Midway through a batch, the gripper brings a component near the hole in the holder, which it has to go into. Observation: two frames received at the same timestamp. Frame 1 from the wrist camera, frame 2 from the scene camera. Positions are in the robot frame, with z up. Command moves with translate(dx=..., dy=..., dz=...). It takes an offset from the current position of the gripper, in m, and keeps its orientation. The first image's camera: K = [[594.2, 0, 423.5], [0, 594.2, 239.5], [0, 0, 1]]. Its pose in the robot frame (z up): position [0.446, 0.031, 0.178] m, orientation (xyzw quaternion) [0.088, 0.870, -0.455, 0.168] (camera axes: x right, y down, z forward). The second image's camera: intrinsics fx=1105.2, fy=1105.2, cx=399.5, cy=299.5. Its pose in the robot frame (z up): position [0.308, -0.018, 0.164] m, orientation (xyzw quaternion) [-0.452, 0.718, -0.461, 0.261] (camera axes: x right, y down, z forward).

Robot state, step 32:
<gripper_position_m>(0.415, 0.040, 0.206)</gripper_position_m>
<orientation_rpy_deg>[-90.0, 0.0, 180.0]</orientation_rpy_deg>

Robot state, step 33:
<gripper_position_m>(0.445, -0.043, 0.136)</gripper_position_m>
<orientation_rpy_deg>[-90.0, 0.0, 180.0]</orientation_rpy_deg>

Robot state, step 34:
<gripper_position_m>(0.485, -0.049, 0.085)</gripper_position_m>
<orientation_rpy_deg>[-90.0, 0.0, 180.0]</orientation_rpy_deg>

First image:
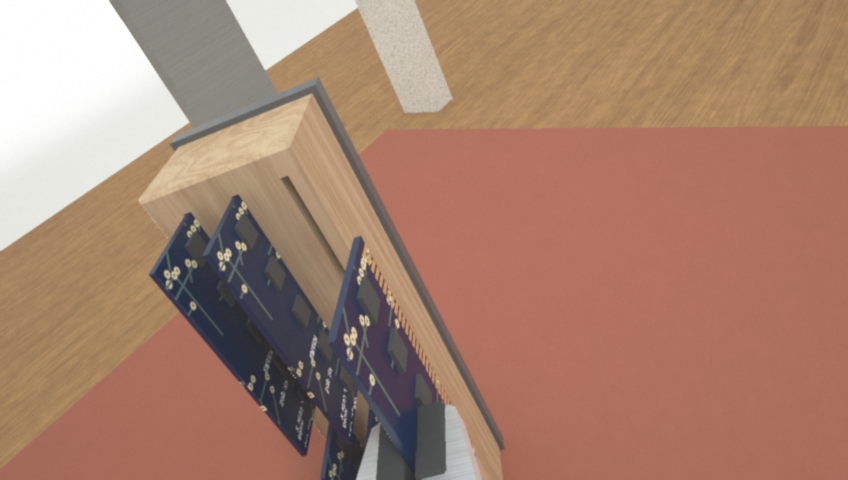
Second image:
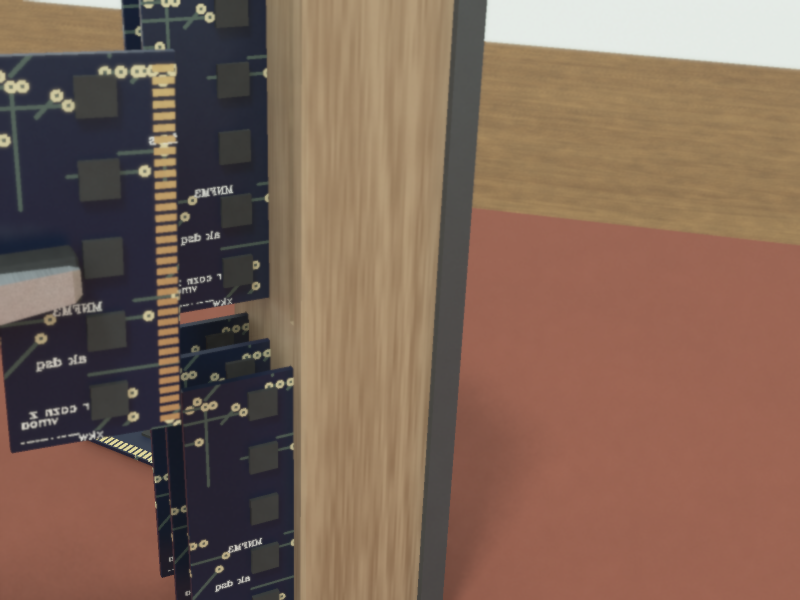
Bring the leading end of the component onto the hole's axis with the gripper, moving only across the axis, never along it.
translate(dx=0.020, dy=0.000, dz=0.006)
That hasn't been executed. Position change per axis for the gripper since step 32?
(0.070, -0.089, -0.121)
